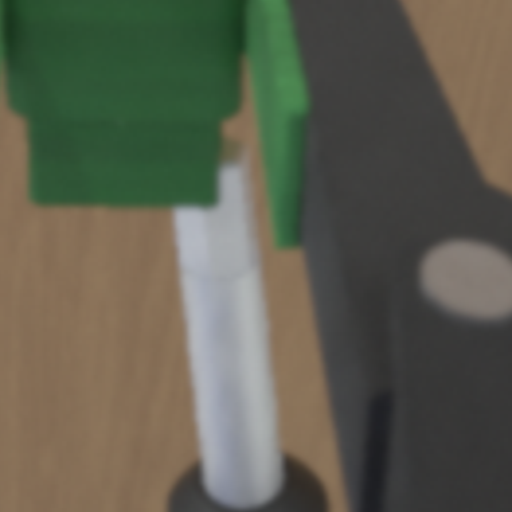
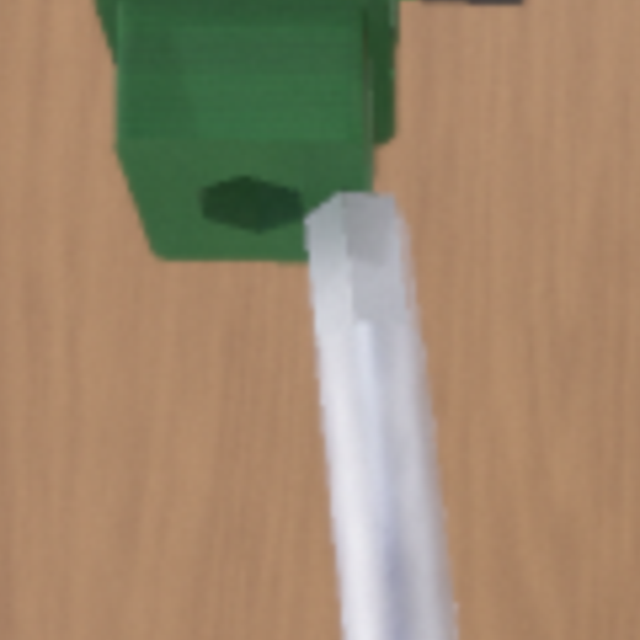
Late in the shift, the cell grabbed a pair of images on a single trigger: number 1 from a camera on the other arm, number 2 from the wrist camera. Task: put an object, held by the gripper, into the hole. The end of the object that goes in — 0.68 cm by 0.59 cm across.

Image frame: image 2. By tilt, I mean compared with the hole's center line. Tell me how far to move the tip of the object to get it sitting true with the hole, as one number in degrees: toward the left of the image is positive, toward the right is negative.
-6°
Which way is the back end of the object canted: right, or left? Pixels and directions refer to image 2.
It's canted right.
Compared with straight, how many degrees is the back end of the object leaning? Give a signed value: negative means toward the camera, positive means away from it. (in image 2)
-9°
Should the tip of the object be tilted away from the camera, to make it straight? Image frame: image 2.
No
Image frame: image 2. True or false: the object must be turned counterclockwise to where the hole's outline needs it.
False
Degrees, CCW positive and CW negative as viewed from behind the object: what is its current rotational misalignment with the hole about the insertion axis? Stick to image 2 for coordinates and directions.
14°
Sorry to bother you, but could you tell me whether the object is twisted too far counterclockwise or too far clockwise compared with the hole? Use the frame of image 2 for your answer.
Counterclockwise
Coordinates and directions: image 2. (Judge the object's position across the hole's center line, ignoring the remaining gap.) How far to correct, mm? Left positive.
6.8 mm
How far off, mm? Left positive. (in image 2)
-6.8 mm
